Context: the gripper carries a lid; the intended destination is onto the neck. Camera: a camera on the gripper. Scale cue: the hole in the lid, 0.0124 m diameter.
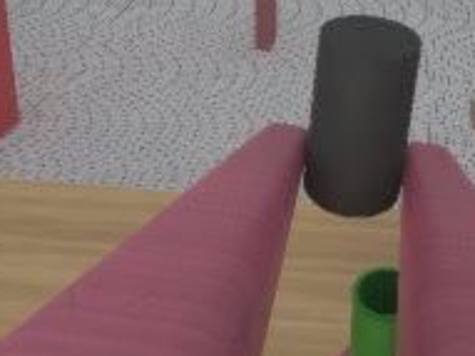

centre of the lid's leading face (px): (351, 186)
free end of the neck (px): (387, 291)
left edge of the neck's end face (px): (351, 290)
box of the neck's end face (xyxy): [351, 265, 424, 320]
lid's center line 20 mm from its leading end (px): (366, 66)
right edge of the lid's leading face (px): (399, 191)
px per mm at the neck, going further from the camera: 5.2
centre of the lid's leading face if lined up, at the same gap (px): (389, 214)
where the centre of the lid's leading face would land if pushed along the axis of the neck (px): (350, 260)
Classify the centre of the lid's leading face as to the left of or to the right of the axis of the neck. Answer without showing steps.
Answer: left
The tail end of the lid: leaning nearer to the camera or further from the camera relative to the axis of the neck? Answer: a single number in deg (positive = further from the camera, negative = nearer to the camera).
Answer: -1
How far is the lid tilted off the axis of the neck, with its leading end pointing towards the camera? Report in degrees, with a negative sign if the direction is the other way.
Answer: -1
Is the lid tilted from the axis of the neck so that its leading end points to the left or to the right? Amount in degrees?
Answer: left, 6°
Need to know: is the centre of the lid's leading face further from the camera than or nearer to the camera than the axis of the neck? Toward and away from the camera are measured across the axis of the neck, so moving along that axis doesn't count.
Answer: further
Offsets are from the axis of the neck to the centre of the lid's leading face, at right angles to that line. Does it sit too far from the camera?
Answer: Yes.
